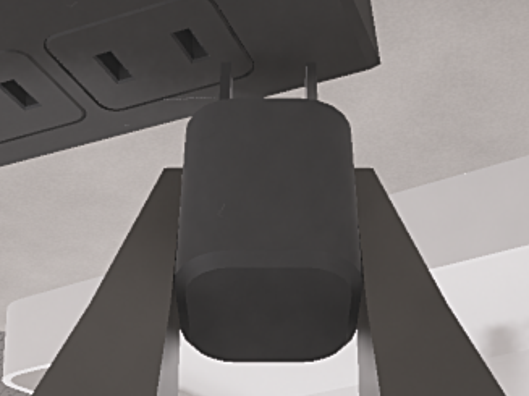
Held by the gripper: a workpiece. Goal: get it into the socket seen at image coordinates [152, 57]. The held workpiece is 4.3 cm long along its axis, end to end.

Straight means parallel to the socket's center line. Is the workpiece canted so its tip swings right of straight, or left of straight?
Right
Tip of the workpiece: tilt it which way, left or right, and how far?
4° to the left
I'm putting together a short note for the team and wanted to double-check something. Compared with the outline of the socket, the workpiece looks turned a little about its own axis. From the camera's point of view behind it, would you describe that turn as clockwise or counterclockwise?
Clockwise
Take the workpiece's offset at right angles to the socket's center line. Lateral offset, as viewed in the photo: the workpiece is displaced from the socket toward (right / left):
Right
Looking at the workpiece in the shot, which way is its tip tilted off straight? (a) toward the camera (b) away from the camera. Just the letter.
b
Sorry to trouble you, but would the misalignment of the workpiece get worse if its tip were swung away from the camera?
Yes
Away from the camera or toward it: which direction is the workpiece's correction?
Toward the camera.
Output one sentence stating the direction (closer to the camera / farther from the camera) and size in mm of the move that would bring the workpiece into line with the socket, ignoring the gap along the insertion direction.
Move it 2 mm closer to the camera.
